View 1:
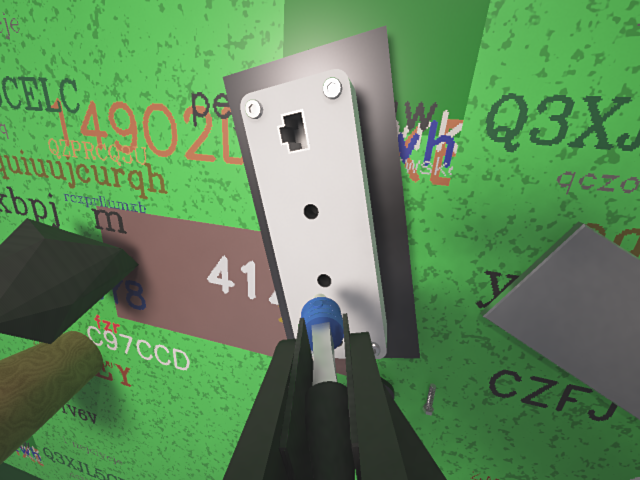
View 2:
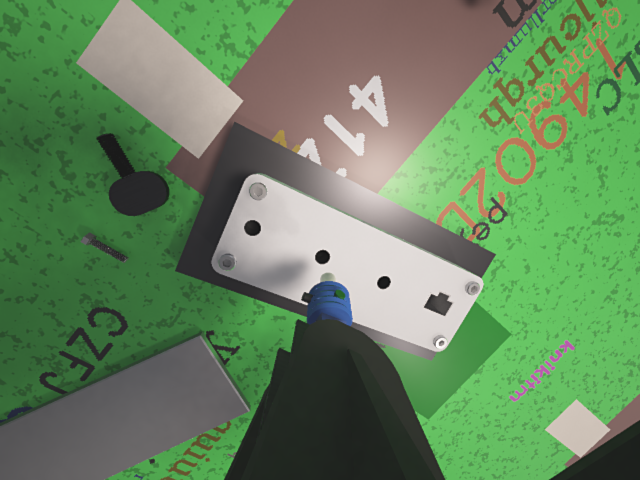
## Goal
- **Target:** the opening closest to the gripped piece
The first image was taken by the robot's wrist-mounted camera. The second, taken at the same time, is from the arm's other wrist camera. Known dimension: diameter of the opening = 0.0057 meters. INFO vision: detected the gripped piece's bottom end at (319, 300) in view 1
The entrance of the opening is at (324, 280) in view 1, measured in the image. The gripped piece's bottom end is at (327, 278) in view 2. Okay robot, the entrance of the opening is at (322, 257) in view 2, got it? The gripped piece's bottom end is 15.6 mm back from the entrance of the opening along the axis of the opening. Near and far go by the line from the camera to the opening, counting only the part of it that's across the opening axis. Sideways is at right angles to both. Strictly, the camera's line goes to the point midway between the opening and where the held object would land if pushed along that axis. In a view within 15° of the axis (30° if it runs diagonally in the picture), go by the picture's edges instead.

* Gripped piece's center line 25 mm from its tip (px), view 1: (323, 349)
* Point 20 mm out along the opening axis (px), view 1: (310, 308)
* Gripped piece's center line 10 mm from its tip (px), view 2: (328, 299)
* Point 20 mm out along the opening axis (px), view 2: (332, 277)
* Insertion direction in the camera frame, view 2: [-0.15, -0.24, 0.96]
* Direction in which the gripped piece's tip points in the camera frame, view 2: [0.00, -0.48, 0.88]
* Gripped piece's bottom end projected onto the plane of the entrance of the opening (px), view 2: (320, 262)
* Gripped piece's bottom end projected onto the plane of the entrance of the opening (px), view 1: (329, 279)
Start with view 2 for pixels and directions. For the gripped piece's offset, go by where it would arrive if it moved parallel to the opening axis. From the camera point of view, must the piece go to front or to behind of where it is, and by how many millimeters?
To front, 1.7 mm
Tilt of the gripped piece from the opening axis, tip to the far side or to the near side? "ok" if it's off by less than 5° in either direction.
Near side
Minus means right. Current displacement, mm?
1.5 mm
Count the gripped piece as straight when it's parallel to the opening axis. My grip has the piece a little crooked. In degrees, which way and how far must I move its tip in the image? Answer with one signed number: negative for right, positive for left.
13°
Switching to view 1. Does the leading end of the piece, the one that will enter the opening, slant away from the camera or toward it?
away
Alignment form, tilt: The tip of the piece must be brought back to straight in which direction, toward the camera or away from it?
The tip must be brought back 8° toward the camera.
